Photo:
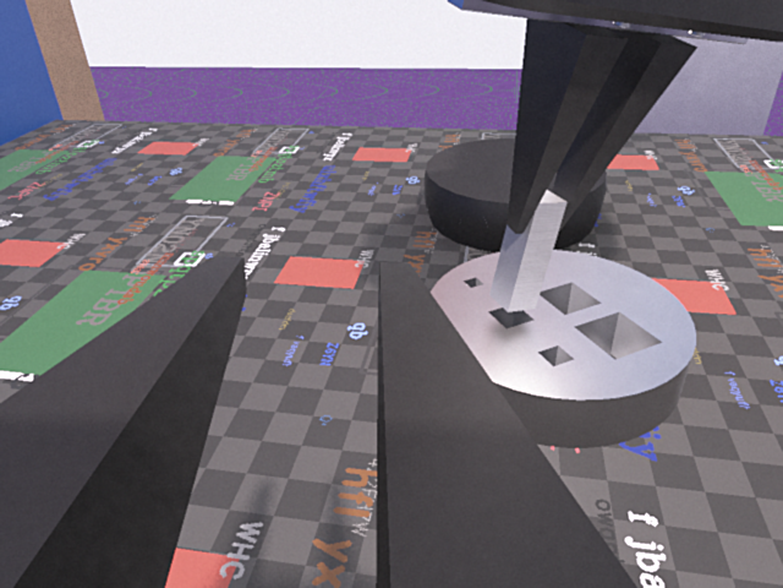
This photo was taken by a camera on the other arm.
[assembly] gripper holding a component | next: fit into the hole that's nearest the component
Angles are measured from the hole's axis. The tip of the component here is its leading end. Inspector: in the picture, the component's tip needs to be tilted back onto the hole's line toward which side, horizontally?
Right
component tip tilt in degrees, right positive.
-9
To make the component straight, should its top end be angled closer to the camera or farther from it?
It should be angled closer to the camera.
